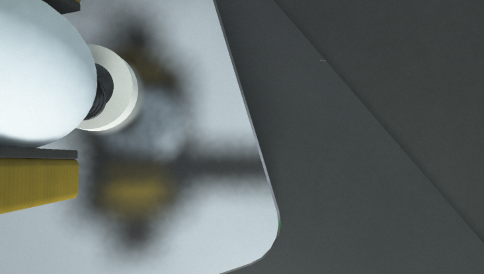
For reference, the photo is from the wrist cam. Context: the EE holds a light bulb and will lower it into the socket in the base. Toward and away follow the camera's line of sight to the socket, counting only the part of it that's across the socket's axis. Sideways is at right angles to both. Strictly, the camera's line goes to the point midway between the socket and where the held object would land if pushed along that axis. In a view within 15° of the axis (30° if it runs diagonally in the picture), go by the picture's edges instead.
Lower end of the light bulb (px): x=83, y=98
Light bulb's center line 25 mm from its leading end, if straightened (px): x=0, y=65
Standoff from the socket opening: 0.7 mm
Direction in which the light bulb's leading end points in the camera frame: [-0.17, -0.02, 0.99]
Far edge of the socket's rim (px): x=64, y=75
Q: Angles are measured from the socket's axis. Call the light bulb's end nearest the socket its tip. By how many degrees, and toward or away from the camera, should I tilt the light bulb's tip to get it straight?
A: 6 degrees, toward the camera.
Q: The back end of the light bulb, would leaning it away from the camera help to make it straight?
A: Yes
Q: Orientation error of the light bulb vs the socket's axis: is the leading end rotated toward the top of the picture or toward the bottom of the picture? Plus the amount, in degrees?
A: Up, 1°
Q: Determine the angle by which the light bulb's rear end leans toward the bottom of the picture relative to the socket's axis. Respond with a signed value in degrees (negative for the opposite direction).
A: 1
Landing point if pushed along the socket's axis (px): x=84, y=98
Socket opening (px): x=87, y=86
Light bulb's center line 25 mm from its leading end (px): x=13, y=74
